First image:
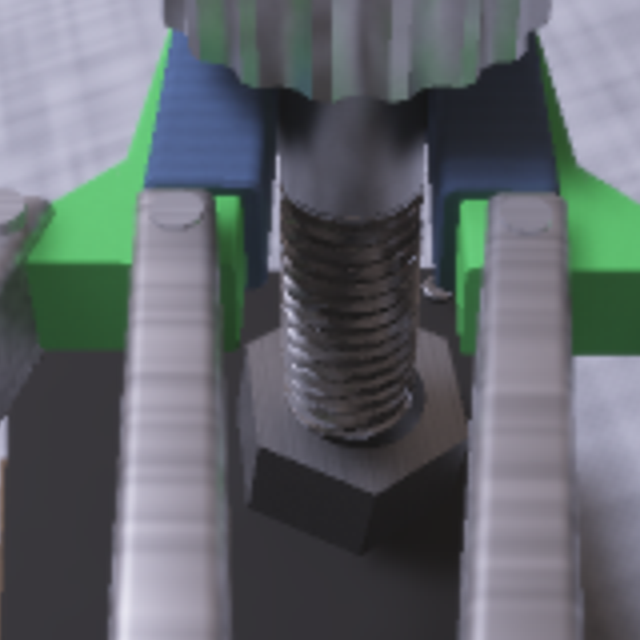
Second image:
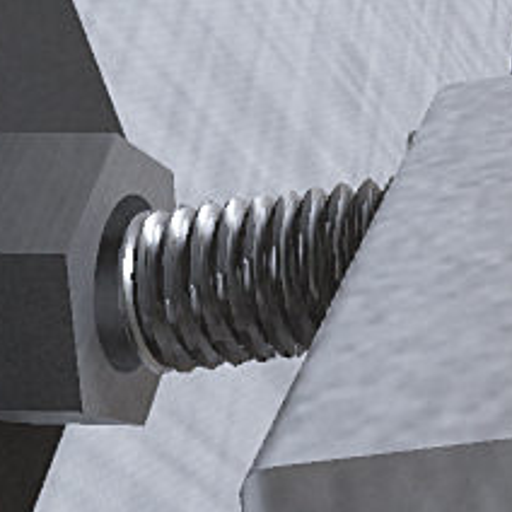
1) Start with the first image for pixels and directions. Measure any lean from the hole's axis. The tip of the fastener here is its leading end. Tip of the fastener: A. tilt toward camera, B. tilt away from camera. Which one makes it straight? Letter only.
B

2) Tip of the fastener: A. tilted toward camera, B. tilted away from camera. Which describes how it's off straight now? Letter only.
A

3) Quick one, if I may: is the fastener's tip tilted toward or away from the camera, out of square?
Toward

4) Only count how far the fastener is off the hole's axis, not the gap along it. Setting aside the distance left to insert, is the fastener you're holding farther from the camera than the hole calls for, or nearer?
Nearer

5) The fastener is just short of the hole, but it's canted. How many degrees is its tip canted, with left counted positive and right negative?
-8°

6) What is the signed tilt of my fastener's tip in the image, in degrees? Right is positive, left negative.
8°

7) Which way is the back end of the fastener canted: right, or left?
It's canted left.

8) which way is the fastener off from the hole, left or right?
left
